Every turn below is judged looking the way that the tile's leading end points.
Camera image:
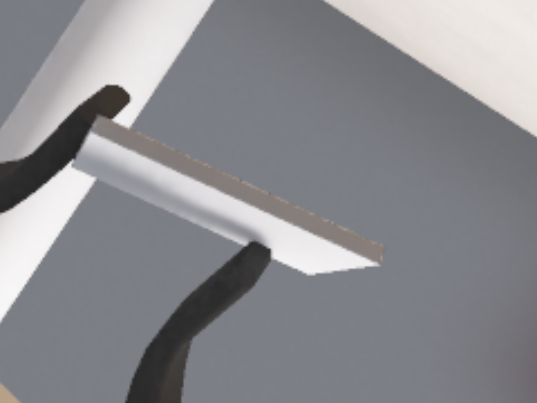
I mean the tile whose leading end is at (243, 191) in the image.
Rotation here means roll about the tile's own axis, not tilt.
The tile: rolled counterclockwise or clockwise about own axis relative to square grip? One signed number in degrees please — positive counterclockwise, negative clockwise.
-23

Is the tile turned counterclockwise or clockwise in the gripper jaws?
clockwise
